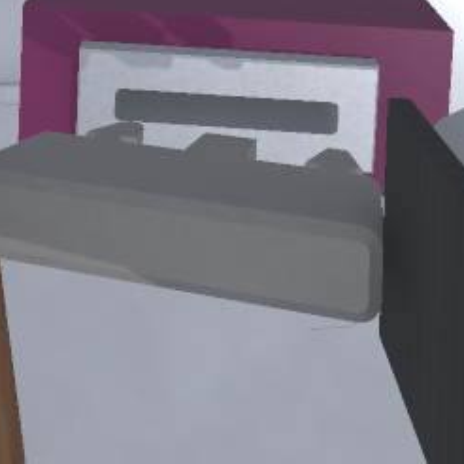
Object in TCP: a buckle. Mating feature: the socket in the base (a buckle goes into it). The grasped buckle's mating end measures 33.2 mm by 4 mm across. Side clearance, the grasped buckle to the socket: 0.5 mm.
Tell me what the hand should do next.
Swing the buckle's back end 10° right and 17° away from the camera, pivoting on its leading end. Shift the buckle 4.7 mm away from the camera. Then push it straight in.

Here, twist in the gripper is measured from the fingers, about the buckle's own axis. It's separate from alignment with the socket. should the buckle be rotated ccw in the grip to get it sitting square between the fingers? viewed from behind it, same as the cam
yes

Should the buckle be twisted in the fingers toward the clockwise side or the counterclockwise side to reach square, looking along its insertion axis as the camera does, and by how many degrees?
the counterclockwise side, 2 degrees
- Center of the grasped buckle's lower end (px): [230, 151]
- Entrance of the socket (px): [225, 111]
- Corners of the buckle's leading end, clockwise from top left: [120, 120], [351, 150], [349, 185], [117, 152]
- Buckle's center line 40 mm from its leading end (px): [160, 227]
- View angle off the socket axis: 23°
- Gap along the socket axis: 23.3 mm
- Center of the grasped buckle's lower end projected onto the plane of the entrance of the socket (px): [223, 81]
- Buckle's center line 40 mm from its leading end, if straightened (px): [251, 370]
